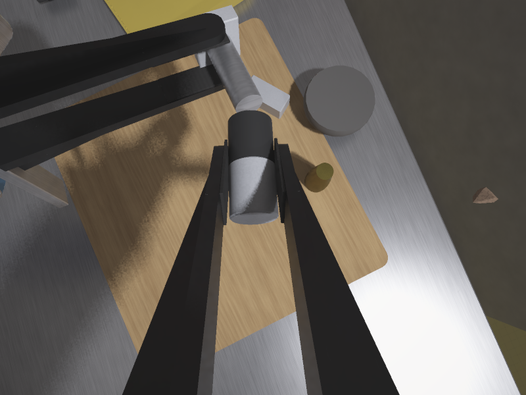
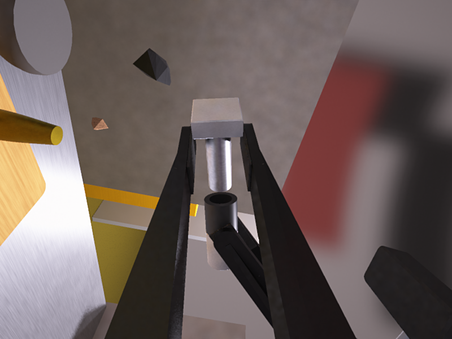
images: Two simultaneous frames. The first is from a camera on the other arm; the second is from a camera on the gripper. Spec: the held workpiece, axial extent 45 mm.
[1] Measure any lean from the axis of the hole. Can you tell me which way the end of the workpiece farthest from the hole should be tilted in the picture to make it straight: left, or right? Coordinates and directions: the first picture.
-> Right

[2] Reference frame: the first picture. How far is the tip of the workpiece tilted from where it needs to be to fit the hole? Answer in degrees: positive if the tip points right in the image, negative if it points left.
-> +21°

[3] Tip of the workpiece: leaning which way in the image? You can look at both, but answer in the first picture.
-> Right
